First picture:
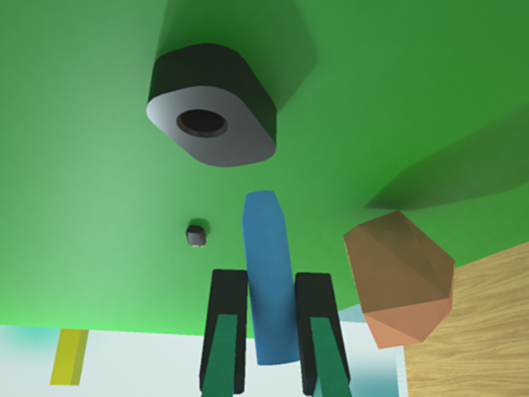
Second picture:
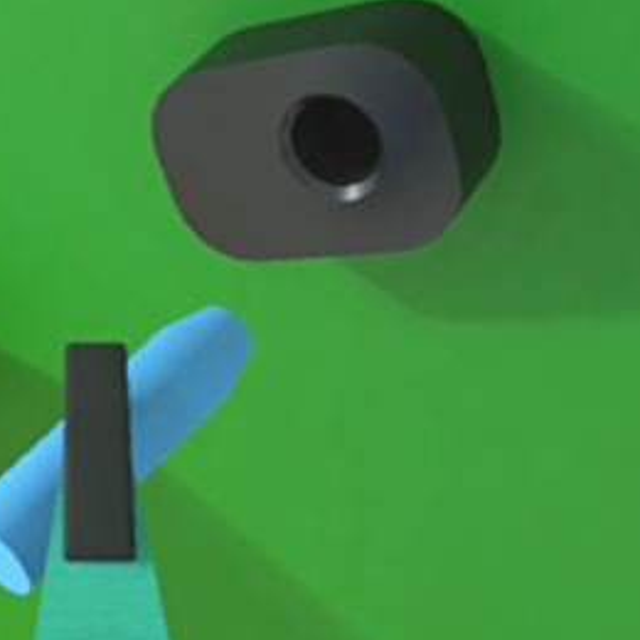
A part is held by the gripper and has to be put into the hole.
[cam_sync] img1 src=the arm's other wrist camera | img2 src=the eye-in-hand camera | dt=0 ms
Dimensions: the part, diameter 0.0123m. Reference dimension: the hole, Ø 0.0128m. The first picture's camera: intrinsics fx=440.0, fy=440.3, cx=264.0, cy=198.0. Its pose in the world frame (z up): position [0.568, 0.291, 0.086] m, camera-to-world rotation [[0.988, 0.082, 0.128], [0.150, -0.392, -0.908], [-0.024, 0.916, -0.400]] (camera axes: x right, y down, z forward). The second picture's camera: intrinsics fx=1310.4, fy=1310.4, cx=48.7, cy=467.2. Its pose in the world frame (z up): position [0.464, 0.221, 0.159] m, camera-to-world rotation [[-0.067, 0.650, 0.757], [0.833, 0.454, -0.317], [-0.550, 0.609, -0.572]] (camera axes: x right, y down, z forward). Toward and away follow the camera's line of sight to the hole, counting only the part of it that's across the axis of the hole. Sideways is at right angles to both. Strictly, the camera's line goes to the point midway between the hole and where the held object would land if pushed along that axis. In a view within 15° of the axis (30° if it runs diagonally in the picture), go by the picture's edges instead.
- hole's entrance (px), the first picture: (202, 124)
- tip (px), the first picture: (260, 194)
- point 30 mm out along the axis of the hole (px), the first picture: (193, 218)
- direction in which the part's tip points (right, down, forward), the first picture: [-0.12, -0.97, 0.23]
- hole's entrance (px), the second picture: (330, 148)
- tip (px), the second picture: (227, 331)
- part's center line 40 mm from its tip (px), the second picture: (22, 527)
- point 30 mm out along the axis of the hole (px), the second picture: (222, 267)
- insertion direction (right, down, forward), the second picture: [0.55, -0.61, 0.57]
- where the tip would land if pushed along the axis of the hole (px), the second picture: (295, 251)
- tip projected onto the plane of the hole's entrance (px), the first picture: (262, 132)
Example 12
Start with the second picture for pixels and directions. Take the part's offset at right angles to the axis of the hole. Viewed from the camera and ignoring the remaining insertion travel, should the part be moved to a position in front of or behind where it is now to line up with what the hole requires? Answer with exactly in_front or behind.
in_front
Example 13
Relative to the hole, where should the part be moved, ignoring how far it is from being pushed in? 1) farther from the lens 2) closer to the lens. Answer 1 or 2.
2
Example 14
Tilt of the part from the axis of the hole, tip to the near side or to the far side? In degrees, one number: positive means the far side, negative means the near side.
-12
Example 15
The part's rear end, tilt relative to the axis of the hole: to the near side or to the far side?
far side
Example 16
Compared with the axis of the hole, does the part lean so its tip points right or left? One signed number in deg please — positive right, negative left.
5
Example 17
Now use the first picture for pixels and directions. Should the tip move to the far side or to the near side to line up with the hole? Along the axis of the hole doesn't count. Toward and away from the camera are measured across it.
near side
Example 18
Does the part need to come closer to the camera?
Yes.
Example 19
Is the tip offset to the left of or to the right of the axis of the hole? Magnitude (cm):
right, 1.8 cm
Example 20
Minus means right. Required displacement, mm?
18 mm
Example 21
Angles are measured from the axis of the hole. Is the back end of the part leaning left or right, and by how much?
Right, 9°
